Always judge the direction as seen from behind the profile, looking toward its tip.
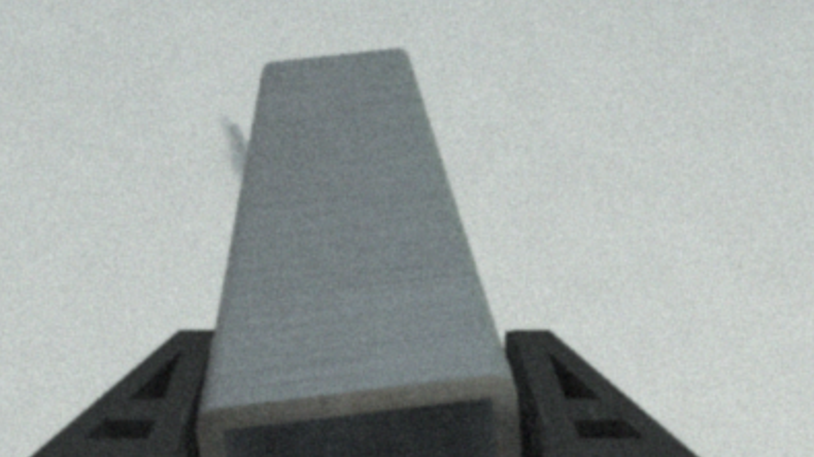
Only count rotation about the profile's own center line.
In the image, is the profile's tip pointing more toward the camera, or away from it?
away
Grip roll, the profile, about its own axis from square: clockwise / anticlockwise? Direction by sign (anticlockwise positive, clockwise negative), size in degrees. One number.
6
